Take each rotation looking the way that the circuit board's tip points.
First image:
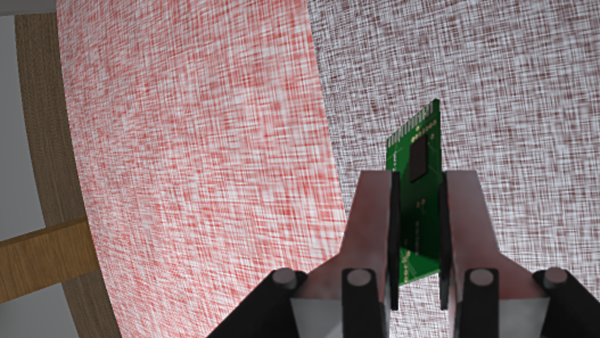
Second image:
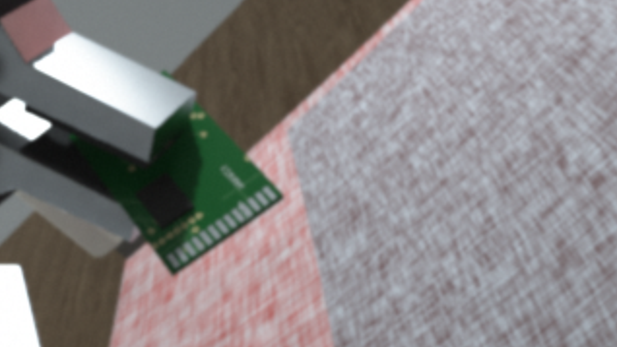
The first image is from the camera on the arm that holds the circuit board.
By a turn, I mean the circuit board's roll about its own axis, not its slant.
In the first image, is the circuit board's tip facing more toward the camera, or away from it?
Away
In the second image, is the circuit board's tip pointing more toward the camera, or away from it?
Toward
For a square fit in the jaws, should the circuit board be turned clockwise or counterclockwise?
Counterclockwise
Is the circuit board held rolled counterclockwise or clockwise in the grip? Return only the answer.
Clockwise
